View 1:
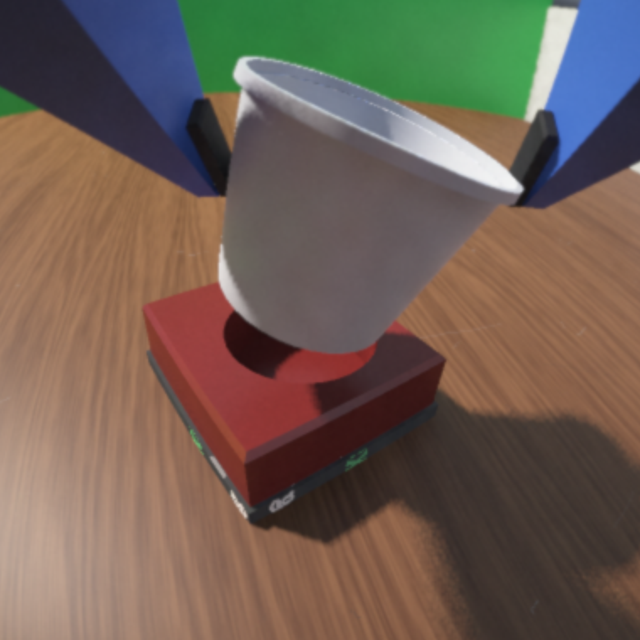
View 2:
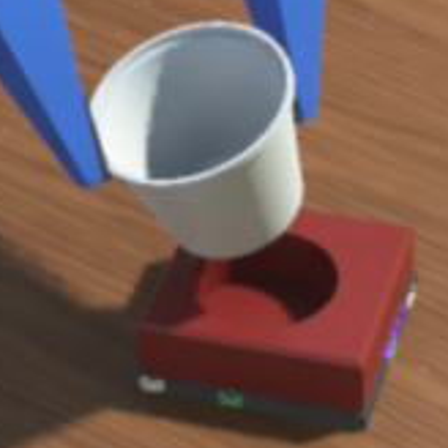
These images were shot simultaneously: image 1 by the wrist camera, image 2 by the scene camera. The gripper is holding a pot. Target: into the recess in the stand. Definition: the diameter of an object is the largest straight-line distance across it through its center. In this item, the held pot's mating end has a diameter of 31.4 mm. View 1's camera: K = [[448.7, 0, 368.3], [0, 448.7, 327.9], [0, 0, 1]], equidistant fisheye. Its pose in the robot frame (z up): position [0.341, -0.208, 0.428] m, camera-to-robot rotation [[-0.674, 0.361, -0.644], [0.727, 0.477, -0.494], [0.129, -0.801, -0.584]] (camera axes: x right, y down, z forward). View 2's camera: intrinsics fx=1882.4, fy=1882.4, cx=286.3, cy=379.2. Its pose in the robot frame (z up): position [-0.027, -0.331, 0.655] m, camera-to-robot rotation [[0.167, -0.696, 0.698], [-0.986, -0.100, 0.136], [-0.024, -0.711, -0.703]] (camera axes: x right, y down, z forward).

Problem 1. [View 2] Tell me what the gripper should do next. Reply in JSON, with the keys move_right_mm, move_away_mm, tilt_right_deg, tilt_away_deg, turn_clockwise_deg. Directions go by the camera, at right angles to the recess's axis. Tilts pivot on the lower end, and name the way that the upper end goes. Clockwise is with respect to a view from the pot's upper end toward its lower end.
{"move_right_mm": 6.1, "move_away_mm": -7.9, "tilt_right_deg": 15, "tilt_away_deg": 9, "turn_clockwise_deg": 0}
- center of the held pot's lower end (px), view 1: [304, 290]
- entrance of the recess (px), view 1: [300, 329]
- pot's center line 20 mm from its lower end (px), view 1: [348, 192]
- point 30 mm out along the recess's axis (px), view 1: [309, 197]
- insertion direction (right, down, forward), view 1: [-0.13, 0.80, 0.58]
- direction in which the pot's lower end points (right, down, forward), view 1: [-0.42, 0.74, 0.53]
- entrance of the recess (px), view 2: [265, 278]
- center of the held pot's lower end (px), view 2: [234, 202]
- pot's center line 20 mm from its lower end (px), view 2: [207, 144]
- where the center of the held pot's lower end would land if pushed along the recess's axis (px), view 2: [237, 257]
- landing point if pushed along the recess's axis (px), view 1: [300, 359]
